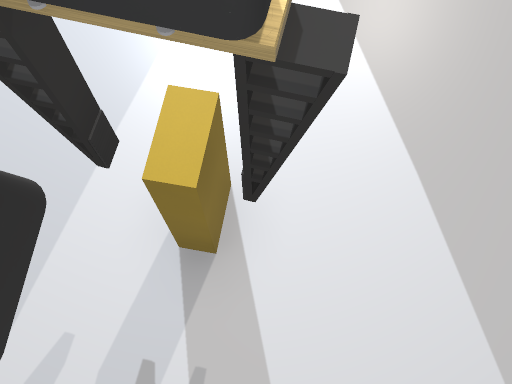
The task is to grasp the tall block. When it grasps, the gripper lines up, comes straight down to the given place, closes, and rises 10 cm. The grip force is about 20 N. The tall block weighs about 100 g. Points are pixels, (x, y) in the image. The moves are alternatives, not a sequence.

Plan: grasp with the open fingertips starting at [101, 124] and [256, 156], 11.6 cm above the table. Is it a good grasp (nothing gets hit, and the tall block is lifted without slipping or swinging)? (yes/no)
no

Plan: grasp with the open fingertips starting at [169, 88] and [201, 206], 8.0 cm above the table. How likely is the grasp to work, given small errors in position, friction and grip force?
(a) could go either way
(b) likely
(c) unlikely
a
